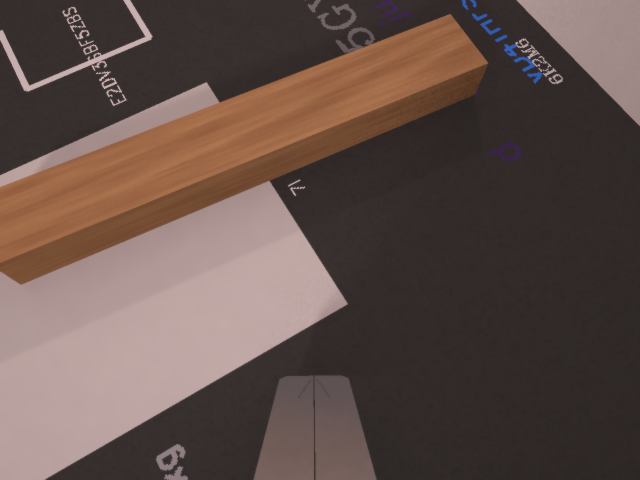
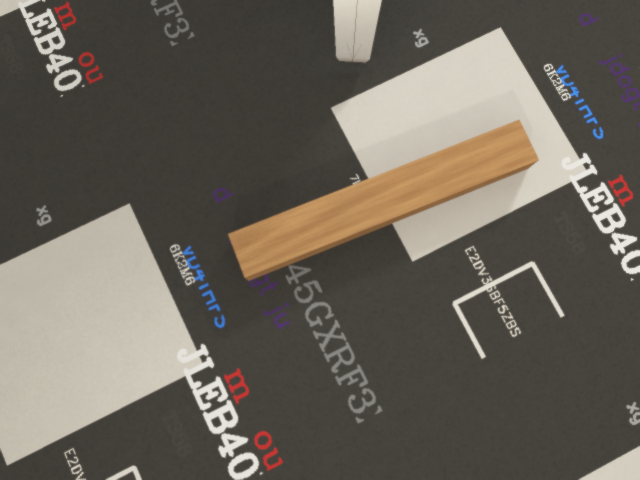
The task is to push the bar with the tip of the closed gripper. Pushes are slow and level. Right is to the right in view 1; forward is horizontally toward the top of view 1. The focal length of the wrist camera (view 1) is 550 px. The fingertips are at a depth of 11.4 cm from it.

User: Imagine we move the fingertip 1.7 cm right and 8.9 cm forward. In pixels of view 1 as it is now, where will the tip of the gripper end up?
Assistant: (379, 49)

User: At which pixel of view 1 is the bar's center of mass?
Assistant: (249, 140)

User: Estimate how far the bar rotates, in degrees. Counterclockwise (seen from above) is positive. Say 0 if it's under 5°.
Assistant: 19
